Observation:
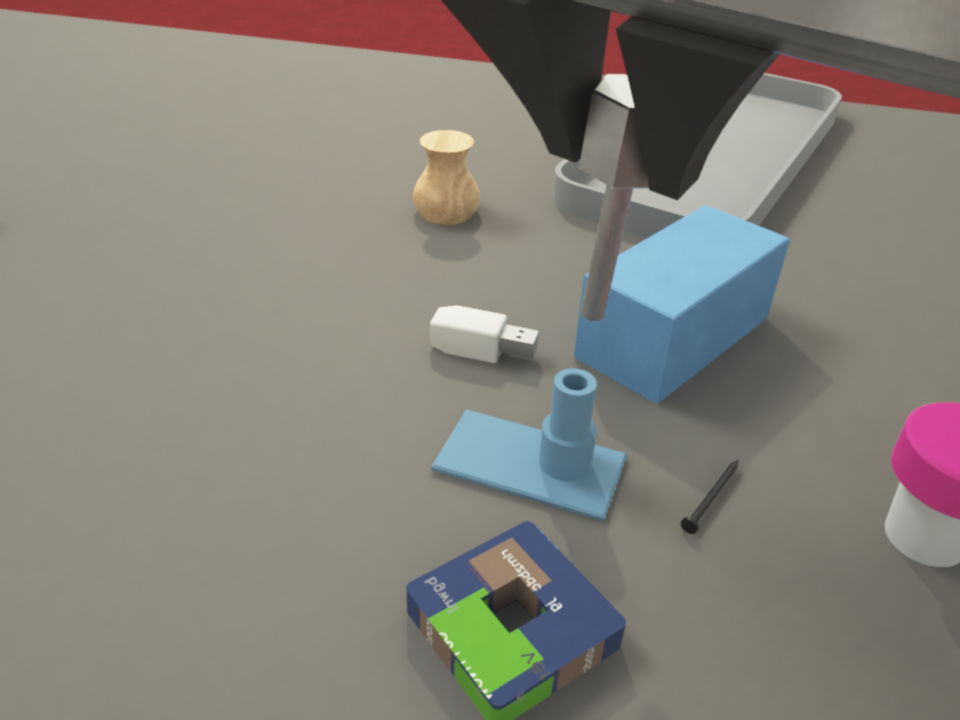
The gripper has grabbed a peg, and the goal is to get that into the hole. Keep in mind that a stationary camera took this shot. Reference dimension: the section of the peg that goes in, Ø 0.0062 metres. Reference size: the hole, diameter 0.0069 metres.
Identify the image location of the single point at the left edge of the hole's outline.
(562, 380)
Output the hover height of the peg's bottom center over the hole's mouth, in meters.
0.0232 m
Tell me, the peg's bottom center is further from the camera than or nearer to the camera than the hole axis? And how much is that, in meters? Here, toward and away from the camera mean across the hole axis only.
Nearer, 0.0015 m
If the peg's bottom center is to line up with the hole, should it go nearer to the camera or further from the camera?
Further
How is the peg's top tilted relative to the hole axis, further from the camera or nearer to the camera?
Nearer
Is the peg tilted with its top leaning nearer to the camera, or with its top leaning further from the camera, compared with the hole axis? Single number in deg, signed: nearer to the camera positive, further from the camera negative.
2
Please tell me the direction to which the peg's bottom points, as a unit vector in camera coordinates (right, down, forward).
[-0.09, 0.76, 0.64]
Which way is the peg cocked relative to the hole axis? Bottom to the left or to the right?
Left
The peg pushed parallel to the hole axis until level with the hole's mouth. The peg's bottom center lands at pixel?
(582, 386)
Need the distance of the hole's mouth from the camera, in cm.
23.4 cm
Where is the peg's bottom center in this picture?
(592, 316)
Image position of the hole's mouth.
(575, 381)
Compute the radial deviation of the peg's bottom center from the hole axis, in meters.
0.0026 m
